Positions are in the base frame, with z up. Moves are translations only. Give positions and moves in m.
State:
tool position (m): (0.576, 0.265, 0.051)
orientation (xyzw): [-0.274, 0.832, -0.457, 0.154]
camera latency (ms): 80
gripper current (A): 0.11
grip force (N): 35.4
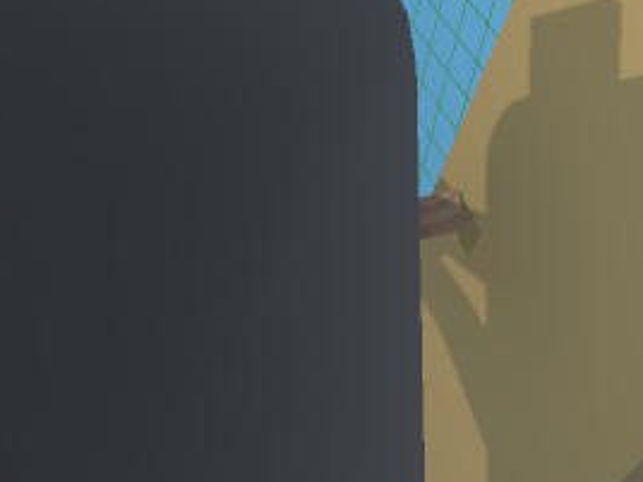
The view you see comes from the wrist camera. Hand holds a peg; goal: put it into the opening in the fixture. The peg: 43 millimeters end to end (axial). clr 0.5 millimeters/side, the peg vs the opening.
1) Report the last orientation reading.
[-0.274, 0.832, -0.457, 0.154]

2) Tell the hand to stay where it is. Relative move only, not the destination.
(0.000, 0.000, 0.000)
